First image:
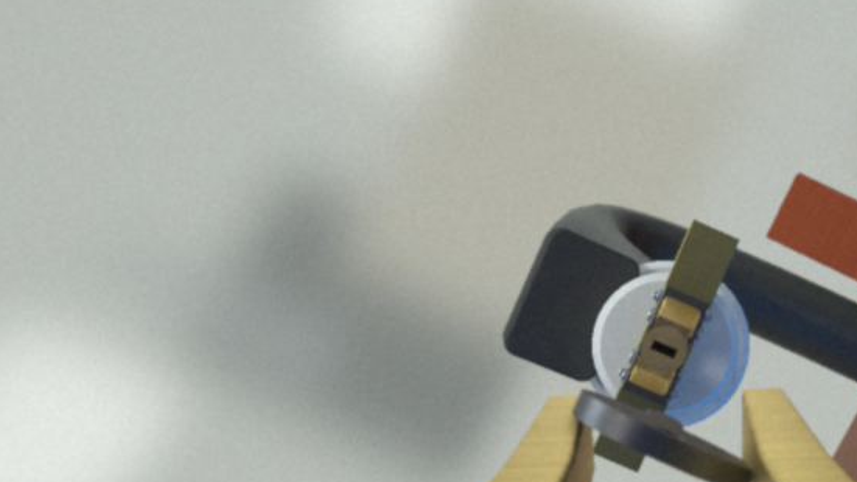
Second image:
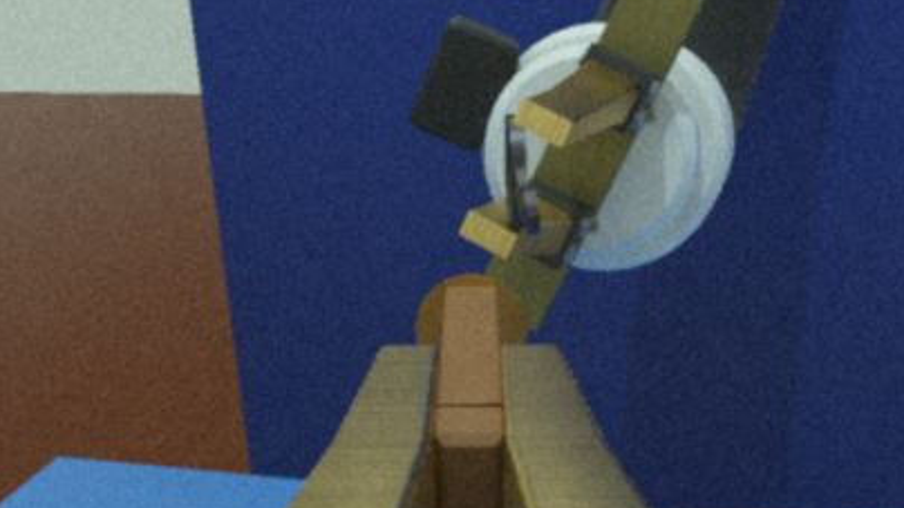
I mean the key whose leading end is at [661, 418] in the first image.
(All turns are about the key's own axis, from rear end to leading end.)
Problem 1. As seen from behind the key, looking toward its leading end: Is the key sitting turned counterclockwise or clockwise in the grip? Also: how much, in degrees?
Clockwise, 27°
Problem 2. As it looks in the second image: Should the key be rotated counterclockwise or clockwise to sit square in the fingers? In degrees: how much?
Clockwise, 27°
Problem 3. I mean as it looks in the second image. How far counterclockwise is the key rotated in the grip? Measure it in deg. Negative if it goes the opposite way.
27
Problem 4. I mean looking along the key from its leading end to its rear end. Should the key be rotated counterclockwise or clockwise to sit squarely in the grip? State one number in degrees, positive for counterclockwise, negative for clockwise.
-27
